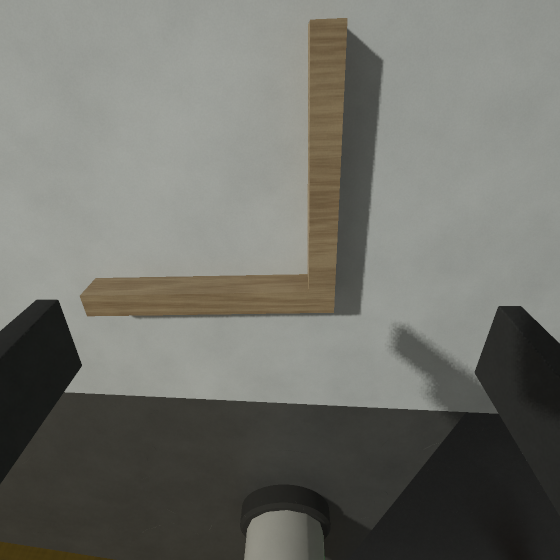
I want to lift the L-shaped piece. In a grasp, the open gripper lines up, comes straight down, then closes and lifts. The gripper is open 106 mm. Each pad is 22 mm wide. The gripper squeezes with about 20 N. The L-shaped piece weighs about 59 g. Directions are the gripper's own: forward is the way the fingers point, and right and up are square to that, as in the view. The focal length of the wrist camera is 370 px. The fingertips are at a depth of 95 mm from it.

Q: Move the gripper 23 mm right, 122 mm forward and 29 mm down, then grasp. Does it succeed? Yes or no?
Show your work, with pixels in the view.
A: Open fingertips: [231, 241] and [415, 243]
Their height above the table: 13 mm
Way in: clear.
The fingers overlap it by 8 mm from their tips.
Width at the pads: 15 mm
Once gripped, the pads press on it head-on.
Weight: about 59 g
Center of mass: [257, 244], 37 mm horizontally from the middle of where it's gripped
The pads can hold that.
Answer: Yes

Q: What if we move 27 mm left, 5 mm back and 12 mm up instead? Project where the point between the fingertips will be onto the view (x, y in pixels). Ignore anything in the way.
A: [158, 307]

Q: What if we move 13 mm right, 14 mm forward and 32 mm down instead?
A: [316, 387]

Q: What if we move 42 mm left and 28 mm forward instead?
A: [148, 280]

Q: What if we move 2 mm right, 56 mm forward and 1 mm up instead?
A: [286, 242]
